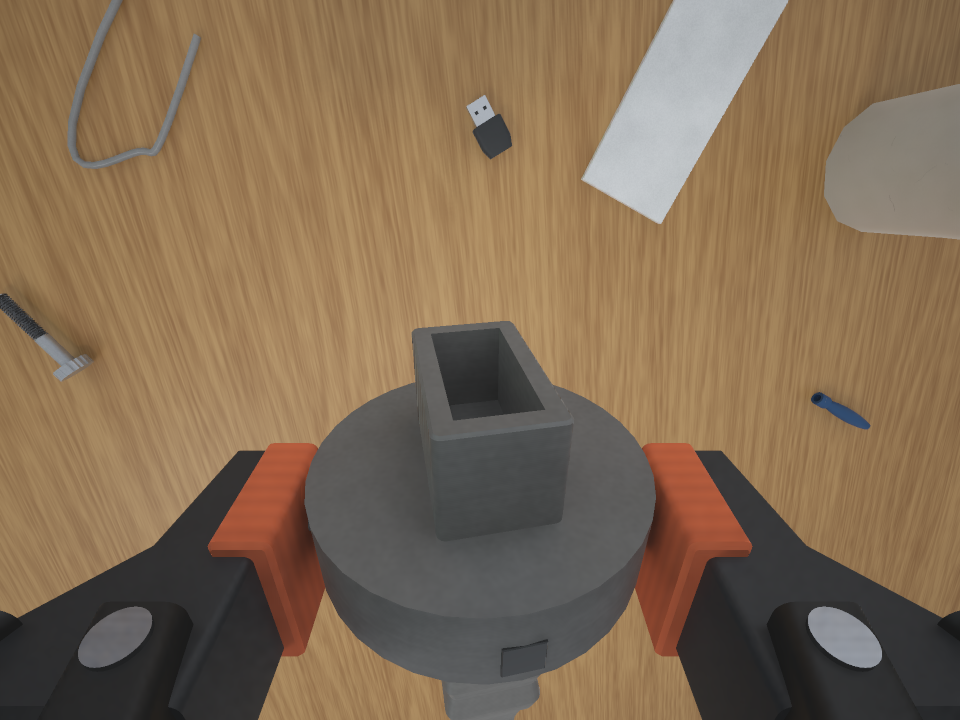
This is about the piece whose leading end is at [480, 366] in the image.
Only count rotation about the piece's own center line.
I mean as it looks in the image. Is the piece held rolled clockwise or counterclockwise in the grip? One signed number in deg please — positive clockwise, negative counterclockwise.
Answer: -11
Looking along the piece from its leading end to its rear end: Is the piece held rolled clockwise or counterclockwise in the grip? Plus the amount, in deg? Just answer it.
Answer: 11 degrees counterclockwise
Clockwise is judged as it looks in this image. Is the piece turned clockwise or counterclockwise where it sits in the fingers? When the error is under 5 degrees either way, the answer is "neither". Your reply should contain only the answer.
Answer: Counterclockwise
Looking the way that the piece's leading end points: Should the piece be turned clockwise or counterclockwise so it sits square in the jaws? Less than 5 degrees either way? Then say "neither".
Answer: Counterclockwise
